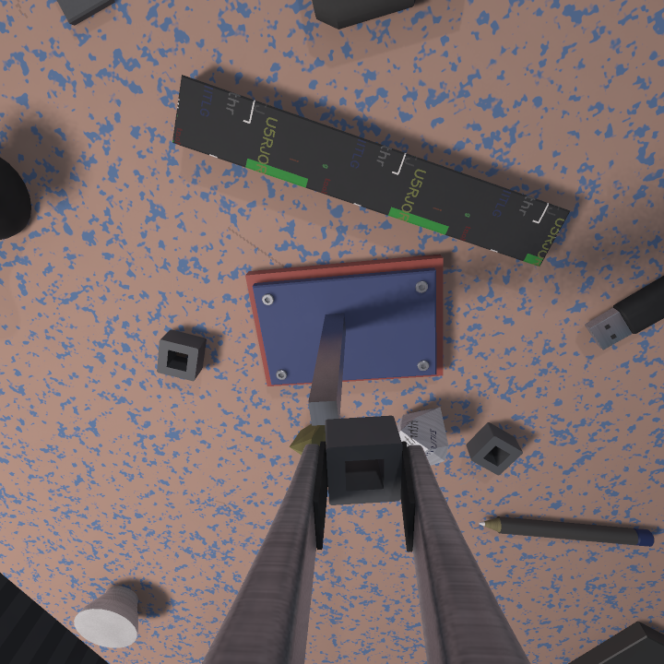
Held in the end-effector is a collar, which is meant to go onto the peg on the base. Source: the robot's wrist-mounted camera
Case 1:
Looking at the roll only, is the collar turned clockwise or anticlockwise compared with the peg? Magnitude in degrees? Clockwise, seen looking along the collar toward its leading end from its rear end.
4 deg clockwise
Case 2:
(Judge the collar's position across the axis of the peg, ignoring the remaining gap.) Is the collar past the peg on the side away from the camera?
Yes
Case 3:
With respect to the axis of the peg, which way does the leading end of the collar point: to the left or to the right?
left
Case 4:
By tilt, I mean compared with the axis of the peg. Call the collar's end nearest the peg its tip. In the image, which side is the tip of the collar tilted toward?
Left
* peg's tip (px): (323, 413)
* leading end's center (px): (359, 444)
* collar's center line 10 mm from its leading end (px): (364, 473)
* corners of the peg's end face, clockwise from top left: (308, 402), (336, 400), (339, 424), (311, 425)
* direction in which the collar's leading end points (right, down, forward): [-0.04, -0.40, 0.91]
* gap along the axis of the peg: 10 mm
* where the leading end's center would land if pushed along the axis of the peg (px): (359, 419)
